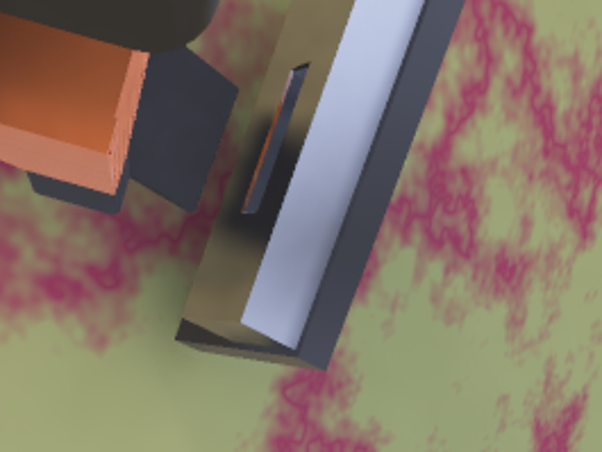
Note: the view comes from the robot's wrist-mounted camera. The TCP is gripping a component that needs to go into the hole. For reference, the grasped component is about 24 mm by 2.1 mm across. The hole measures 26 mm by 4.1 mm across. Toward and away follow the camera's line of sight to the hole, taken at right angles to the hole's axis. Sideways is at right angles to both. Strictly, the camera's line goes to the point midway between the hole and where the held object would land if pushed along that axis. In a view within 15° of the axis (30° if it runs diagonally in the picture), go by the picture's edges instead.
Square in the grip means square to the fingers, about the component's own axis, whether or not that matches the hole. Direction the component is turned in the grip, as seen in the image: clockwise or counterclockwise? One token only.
clockwise

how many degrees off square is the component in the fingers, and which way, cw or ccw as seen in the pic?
9° cw

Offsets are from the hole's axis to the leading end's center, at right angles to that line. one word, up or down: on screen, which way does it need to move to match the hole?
up

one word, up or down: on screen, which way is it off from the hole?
down

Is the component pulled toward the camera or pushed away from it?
pushed

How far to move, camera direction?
10.5 mm toward the camera.
